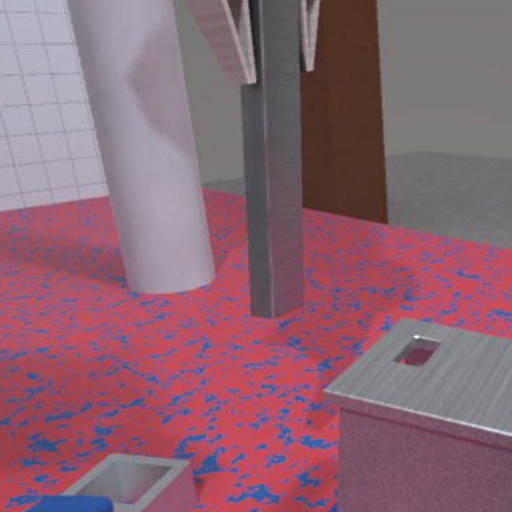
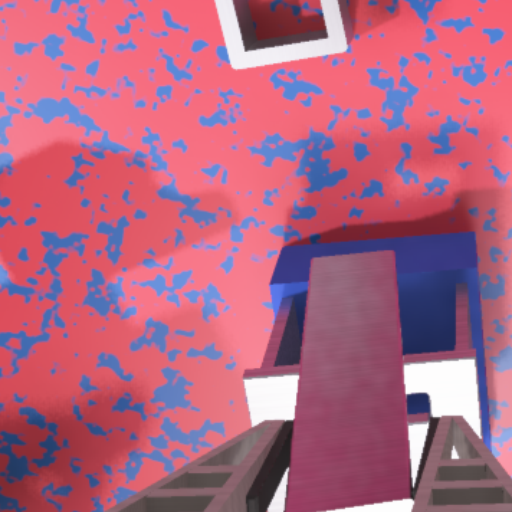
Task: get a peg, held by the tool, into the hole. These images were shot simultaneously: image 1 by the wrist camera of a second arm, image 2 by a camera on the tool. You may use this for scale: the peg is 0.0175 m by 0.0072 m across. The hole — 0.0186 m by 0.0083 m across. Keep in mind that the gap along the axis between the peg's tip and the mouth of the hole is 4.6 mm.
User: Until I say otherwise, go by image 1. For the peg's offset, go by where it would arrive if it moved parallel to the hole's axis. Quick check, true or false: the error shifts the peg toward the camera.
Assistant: False

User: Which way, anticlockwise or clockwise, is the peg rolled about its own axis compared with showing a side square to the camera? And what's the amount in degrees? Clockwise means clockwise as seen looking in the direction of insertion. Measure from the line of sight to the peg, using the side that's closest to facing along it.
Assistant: clockwise, 32°

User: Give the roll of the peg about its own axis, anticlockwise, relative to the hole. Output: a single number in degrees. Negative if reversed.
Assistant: -1

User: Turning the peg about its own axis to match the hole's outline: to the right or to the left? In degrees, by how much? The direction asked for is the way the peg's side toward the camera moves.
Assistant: right, 1°

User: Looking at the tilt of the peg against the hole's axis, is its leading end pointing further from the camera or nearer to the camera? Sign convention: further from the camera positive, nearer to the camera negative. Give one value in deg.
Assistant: -7

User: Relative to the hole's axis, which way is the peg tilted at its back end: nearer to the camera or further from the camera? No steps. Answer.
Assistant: further

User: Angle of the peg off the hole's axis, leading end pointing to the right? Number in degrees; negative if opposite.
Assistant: 1

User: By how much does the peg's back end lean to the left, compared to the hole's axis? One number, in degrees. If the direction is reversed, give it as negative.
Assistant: 1

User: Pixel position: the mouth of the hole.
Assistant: (417, 350)

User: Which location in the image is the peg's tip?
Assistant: (278, 310)

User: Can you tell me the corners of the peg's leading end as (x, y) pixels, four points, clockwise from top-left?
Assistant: (249, 316), (283, 302), (305, 305), (272, 319)

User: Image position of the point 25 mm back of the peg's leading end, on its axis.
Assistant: (275, 220)

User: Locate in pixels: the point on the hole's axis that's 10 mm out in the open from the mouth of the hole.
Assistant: (420, 316)

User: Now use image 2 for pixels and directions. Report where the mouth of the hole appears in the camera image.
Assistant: (389, 411)

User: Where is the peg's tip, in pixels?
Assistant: (354, 269)

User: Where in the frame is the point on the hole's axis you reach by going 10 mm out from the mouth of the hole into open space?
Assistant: (387, 439)

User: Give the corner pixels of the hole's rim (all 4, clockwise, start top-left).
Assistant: (347, 400), (428, 392), (431, 422), (351, 429)

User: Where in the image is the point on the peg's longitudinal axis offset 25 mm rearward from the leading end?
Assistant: (353, 324)

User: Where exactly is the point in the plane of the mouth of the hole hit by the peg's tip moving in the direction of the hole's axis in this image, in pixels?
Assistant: (356, 258)

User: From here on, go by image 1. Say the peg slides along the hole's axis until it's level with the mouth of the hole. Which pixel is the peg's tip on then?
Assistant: (278, 325)

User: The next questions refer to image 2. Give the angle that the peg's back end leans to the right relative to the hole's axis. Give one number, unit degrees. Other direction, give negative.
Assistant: 5

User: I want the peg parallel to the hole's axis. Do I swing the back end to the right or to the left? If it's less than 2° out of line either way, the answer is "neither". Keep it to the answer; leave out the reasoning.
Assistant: left
